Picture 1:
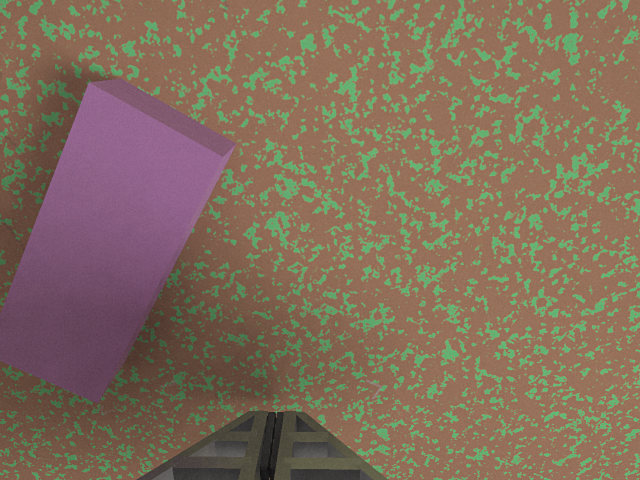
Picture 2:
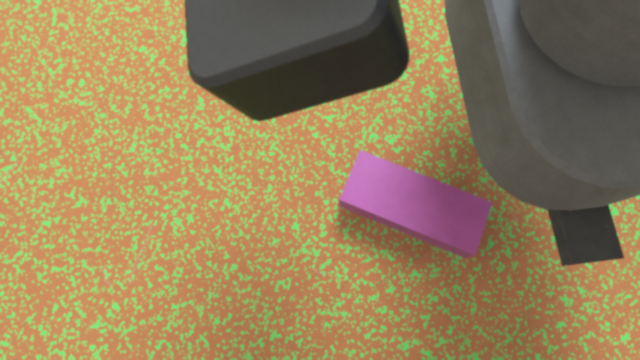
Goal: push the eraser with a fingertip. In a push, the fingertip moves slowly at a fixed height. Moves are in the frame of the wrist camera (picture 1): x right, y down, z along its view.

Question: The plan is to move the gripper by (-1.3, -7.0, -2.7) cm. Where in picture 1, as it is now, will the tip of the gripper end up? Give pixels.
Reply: (181, 40)

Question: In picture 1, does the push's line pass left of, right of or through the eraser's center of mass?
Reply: Right of it

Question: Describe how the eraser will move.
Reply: It slides, and turns counterclockwise by about 25° (seen from above).
